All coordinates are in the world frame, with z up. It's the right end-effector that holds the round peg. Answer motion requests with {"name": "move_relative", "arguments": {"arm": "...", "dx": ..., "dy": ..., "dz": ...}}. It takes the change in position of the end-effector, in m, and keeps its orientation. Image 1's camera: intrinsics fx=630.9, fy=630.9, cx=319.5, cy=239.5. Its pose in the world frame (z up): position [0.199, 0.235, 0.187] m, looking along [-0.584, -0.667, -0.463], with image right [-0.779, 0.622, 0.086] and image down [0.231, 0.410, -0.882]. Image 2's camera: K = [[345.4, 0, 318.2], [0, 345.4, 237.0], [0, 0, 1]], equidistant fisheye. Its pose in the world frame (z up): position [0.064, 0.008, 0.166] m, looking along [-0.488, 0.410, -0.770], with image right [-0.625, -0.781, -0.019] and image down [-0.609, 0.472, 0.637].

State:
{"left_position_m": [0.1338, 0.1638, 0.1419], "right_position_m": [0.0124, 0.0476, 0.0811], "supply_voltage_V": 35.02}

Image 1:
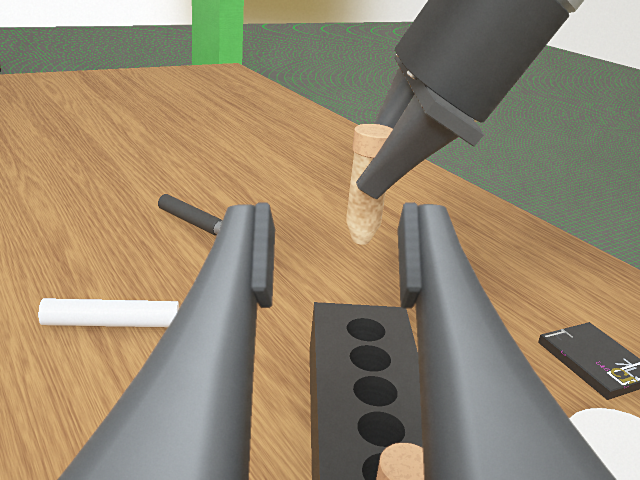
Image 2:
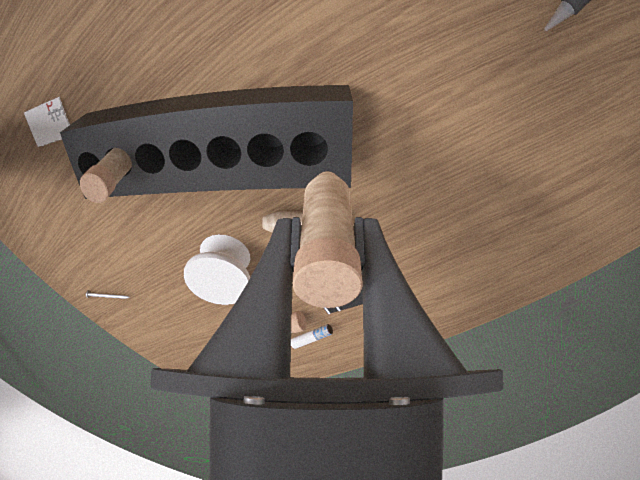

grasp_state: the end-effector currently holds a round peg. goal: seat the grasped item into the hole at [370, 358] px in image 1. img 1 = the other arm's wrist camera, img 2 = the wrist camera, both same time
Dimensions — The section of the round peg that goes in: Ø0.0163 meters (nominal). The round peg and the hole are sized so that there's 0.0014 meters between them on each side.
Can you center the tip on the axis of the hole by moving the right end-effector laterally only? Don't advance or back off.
{"name": "move_relative", "arguments": {"arm": "right", "dx": 0.0135, "dy": 0.0292, "dz": 0.0000}}
